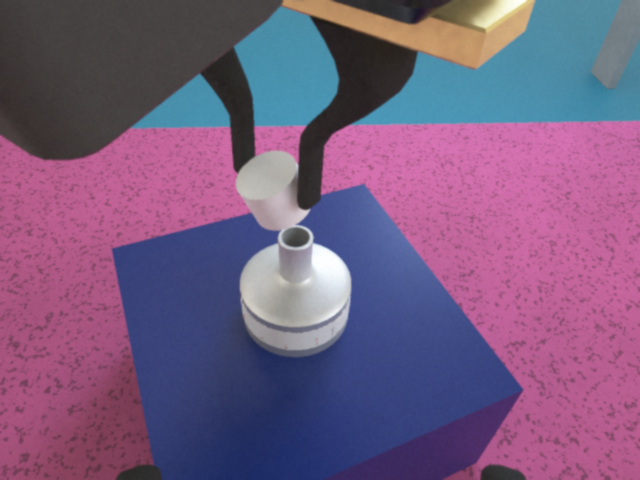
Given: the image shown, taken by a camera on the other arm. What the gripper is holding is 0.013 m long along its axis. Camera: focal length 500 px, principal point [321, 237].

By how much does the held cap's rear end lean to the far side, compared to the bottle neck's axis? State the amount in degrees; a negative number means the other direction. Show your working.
Lower end at [283, 206]
10 mm back along its center line: [270, 182]
If it were straight, that would be at [283, 177]
The difference has a component of 2.9 px to the near side
At about 2.41 px/mm, that's 2.9 / 2.41 = 1.2 mm
Its rear end leans asin(1.2 / 10) = 7° that way, so its lower end points to the far side
=> -7
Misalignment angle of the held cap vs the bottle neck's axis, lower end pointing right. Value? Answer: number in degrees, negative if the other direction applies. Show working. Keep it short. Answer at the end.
Lower end at [283, 206]
10 mm back along its center line: [270, 182]
If it were straight, that would be at [283, 177]
The difference has a component of 12.9 px left
At about 3.88 px/mm, that's 12.9 / 3.88 = 3.3 mm
Its rear end leans asin(3.3 / 10) = 19° that way, so its lower end points right
=> +19
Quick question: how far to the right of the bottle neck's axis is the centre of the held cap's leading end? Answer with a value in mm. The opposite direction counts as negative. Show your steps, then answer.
Lower end at [283, 206], bottle neck at [295, 237]
Gap along the axis ≈ 11.1 mm
Pushed straight on, it lands at [284, 235]
Its miss has a component of 10.9 px left
Scale that way ≈ 3.47 px/mm
Offset = 10.9 / 3.47 = 3.1 mm
=> -3.1
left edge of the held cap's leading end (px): [256, 213]
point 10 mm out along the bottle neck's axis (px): [295, 211]
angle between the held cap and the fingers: 23 deg
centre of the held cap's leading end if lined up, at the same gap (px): [295, 208]
